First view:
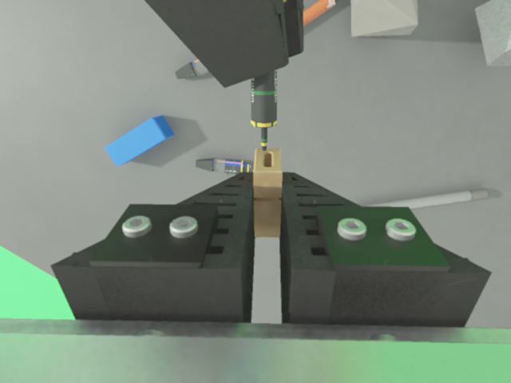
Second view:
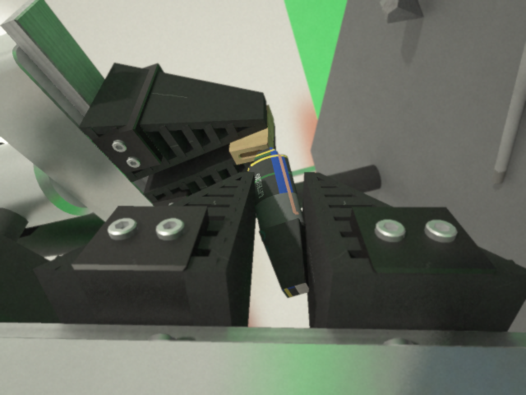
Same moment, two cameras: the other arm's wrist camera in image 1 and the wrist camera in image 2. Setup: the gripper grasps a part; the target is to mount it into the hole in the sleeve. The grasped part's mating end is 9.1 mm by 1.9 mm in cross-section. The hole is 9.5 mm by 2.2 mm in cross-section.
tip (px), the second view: [264, 150]
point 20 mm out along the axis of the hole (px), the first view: [268, 87]
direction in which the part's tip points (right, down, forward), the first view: [0.01, 0.93, 0.37]
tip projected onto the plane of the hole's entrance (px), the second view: [264, 149]
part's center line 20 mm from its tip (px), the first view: [264, 77]
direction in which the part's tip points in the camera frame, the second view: [-0.15, -0.74, 0.65]
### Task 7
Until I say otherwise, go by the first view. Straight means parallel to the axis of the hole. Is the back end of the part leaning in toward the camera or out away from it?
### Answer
away
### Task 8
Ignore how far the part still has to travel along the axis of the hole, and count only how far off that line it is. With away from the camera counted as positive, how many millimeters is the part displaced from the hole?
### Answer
6 mm
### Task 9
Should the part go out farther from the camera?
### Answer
No
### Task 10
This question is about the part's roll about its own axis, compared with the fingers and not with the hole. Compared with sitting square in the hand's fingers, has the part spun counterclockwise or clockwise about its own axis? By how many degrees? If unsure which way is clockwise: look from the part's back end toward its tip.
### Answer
counterclockwise, 17°
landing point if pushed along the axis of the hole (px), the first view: [264, 150]
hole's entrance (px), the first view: [267, 158]
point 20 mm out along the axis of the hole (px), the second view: [248, 196]
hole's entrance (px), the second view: [251, 154]
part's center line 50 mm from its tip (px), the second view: [292, 272]
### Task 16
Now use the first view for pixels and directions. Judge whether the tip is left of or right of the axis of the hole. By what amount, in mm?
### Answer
left, 1 mm
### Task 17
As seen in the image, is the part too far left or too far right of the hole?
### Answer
Too far left
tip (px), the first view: [264, 148]
